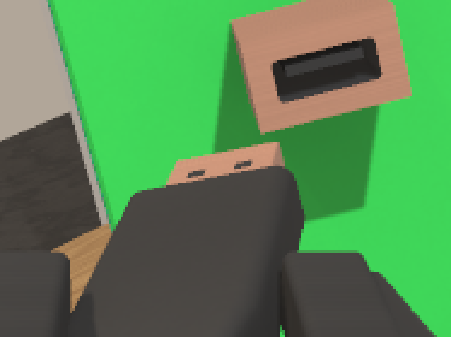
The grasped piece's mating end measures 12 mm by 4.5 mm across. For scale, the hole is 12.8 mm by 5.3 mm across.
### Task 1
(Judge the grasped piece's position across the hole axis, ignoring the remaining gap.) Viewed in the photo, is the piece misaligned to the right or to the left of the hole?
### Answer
Left

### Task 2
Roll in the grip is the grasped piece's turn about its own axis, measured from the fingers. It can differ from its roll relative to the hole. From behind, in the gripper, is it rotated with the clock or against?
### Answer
against

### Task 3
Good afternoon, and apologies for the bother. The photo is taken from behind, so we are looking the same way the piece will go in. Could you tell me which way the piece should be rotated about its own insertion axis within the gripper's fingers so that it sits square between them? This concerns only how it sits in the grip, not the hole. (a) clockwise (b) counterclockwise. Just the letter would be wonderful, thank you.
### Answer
a

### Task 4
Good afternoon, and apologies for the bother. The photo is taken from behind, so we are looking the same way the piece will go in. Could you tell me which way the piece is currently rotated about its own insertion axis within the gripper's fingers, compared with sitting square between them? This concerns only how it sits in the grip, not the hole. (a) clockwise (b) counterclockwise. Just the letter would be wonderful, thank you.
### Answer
b

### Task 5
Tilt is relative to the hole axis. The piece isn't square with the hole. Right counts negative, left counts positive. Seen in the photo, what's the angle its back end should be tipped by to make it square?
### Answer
-11°

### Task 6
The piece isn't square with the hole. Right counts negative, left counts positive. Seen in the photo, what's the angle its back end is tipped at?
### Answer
11°

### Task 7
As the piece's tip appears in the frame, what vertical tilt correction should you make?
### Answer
Tip tilted down

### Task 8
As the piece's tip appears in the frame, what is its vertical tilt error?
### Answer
Tip tilted up

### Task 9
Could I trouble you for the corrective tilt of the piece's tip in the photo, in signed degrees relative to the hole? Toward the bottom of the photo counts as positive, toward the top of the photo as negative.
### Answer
+8°

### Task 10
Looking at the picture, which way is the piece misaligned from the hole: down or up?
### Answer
Down

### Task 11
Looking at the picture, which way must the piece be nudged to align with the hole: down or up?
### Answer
Up
